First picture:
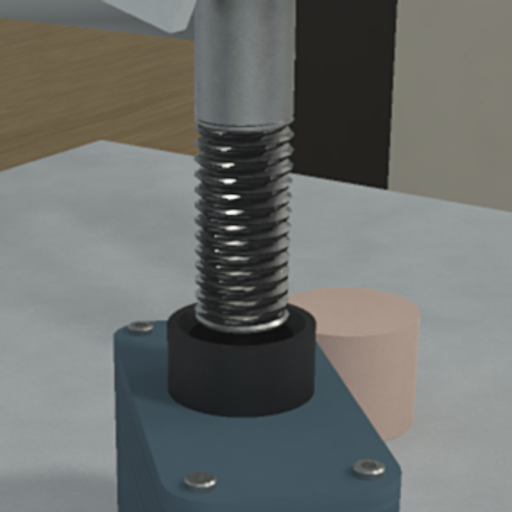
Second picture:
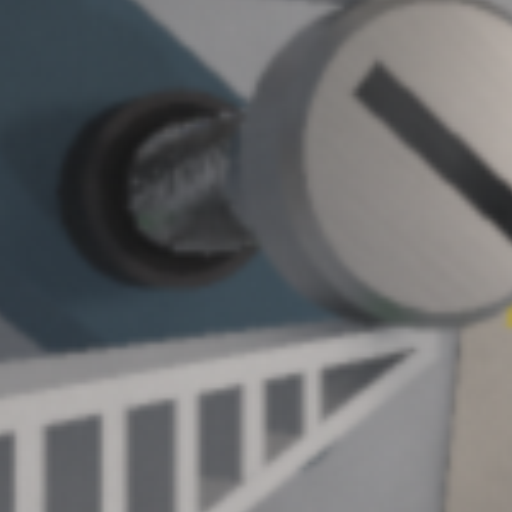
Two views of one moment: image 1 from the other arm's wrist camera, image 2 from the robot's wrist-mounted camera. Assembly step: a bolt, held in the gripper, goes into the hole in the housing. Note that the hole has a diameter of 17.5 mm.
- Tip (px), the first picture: (241, 318)
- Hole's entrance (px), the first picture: (241, 322)
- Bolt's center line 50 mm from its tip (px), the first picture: (244, 14)
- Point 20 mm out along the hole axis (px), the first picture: (242, 206)
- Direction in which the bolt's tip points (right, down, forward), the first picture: [0.04, 0.91, 0.41]
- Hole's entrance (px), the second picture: (184, 188)
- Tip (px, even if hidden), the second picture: (186, 188)
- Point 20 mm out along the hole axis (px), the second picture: (243, 181)
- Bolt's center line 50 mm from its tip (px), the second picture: (358, 166)
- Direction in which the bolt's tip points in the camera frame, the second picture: [-0.51, 0.09, 0.86]
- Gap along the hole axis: 0.6 mm
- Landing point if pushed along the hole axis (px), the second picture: (184, 188)
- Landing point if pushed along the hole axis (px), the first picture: (241, 322)
